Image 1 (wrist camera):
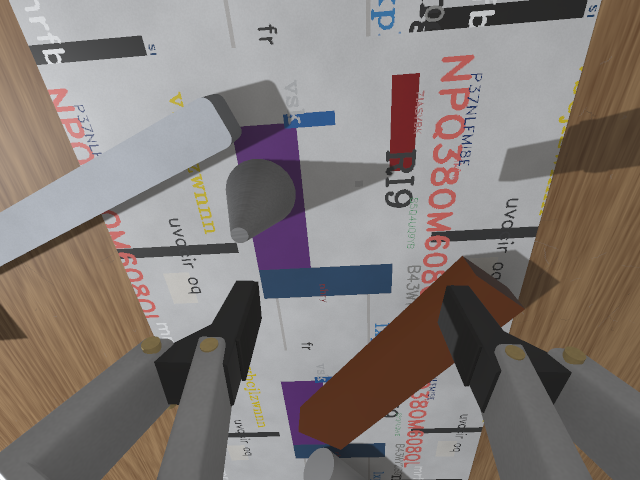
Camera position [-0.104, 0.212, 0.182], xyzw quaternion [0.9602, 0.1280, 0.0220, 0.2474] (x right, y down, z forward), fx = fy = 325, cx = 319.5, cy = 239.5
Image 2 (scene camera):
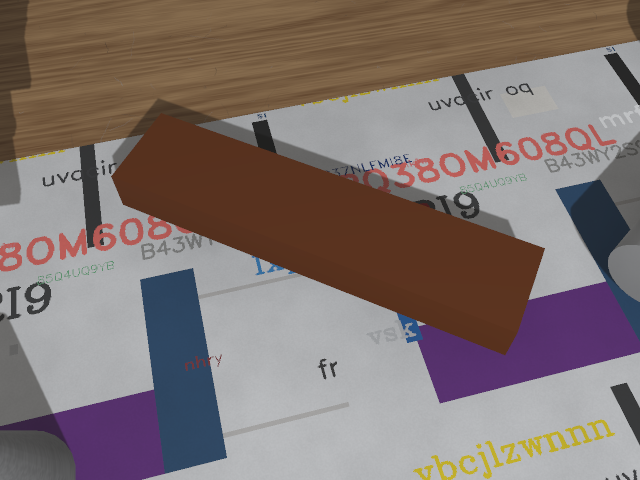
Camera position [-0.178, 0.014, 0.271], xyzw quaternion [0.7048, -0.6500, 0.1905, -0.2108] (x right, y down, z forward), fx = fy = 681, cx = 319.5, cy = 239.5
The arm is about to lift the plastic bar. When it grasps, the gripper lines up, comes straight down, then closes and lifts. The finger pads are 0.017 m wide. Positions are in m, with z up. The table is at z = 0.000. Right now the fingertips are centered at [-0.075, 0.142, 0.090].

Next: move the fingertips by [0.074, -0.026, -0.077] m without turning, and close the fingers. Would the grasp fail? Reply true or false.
true

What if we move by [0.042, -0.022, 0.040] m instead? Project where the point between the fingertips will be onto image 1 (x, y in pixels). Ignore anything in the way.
[471, 477]

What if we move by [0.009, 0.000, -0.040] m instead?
[363, 251]

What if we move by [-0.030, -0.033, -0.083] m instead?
[280, 244]

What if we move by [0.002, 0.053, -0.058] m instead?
[383, 126]
